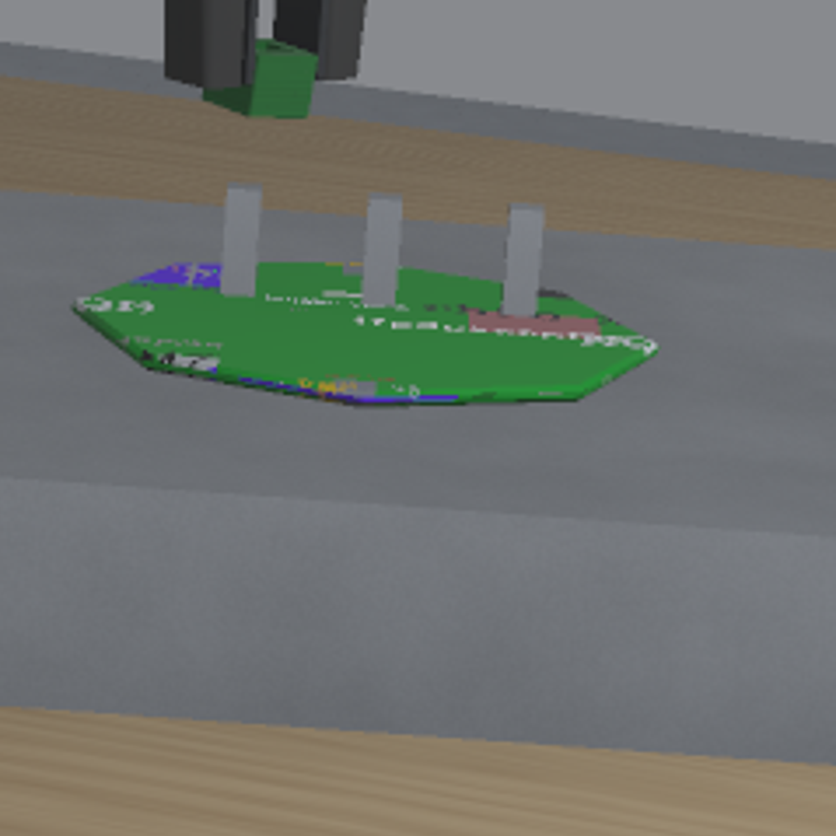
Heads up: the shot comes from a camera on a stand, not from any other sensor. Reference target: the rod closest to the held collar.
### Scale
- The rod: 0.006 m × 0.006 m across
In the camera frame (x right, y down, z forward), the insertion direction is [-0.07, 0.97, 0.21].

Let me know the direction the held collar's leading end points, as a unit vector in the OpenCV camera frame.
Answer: [-0.16, 0.96, 0.21]
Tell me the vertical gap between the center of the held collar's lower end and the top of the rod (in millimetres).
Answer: 14
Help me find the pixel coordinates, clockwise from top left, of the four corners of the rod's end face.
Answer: [228, 182], [262, 184], [261, 190], [227, 188]
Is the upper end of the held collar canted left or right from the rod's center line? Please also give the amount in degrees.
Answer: 5.2° right
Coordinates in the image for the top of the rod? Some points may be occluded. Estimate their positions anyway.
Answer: [244, 186]
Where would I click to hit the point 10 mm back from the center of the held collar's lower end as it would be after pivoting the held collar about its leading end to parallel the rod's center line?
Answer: [258, 53]
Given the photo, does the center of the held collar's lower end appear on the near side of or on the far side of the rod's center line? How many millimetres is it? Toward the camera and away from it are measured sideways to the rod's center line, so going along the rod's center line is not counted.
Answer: Can't tell exactly from this view: probably between 11 mm to the near side and 3 mm to the far side. A closer look or another angle would help.
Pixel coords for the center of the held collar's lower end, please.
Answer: [254, 109]
